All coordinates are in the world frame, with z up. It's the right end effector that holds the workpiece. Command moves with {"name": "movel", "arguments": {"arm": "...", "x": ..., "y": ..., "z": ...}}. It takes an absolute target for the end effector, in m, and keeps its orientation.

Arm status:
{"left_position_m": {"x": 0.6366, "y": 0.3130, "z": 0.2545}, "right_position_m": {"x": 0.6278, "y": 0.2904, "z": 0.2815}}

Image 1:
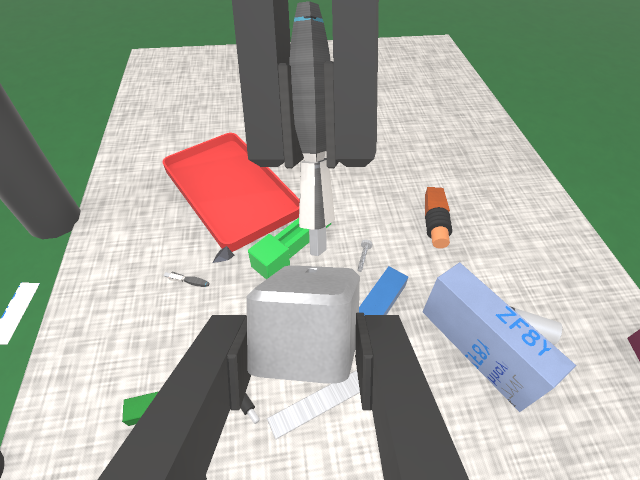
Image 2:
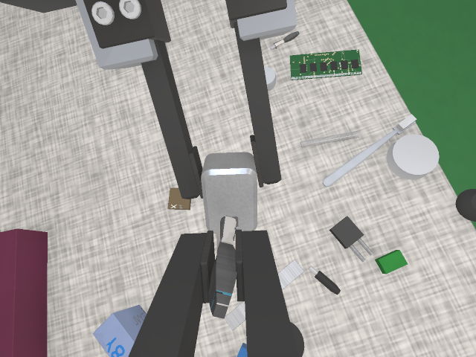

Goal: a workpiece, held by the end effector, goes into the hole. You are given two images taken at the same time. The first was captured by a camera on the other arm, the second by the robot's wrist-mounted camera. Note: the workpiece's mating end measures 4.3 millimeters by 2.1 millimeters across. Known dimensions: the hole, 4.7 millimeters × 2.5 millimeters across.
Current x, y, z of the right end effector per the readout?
{"x": 0.6278, "y": 0.2904, "z": 0.2815}
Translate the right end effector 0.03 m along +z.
{"name": "movel", "arguments": {"arm": "right", "x": 0.6278, "y": 0.2904, "z": 0.3115}}
